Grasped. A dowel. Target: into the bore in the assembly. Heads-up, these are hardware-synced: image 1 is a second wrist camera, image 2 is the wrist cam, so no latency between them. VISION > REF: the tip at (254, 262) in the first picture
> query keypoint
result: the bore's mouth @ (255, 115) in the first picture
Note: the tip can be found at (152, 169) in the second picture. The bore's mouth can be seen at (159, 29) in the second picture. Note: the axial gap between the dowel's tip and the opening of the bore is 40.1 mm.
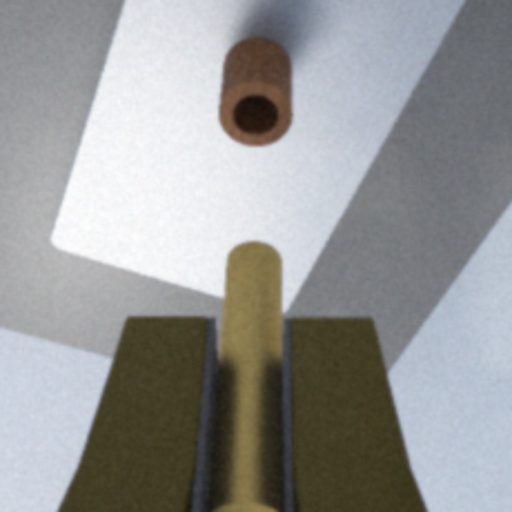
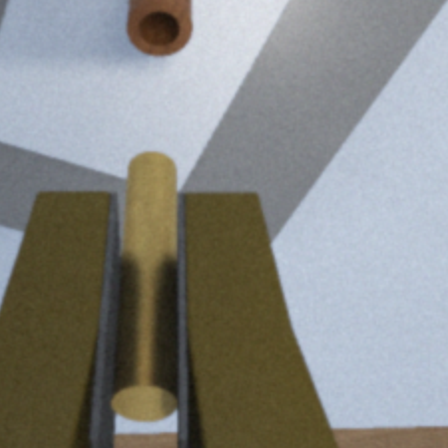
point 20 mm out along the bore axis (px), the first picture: (252, 182)
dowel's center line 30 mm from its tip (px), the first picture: (248, 437)
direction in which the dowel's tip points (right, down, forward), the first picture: [0.01, -0.65, 0.76]
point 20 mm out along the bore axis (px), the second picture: (158, 89)
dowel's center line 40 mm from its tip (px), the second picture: (144, 396)
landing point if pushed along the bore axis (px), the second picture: (156, 32)
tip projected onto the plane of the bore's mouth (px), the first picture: (259, 111)
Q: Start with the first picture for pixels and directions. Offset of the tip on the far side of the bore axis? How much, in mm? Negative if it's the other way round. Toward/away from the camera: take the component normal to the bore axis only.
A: -0.8
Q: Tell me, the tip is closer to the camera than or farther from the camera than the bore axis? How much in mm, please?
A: closer, 0.8 mm
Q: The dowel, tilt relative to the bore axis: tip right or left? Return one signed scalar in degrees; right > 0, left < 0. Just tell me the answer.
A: 0
